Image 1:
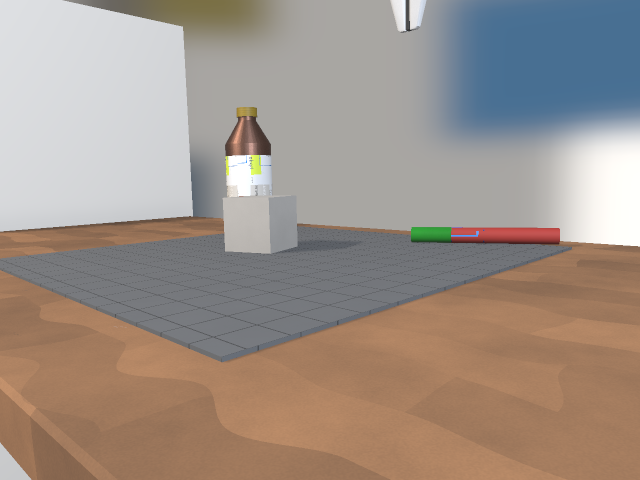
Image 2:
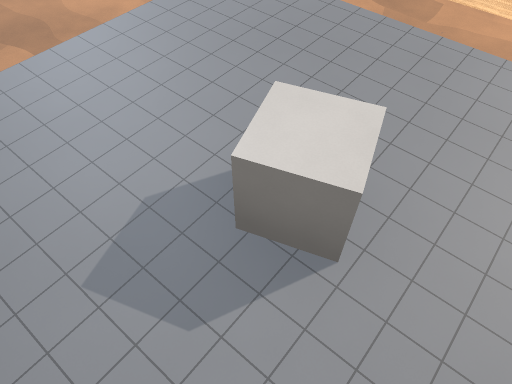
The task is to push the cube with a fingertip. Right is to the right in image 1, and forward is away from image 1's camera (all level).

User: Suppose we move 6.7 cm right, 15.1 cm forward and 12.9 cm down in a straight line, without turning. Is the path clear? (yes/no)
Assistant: yes
